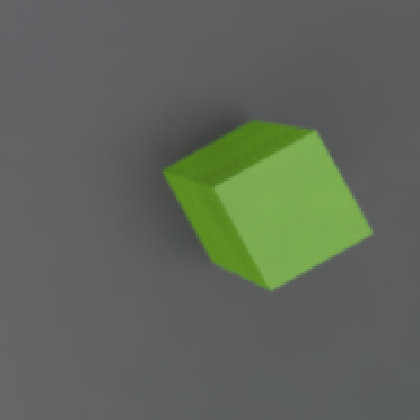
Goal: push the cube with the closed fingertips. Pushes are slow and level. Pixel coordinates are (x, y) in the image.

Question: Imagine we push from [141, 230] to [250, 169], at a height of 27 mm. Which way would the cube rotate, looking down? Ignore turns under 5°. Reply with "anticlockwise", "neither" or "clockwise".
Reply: clockwise
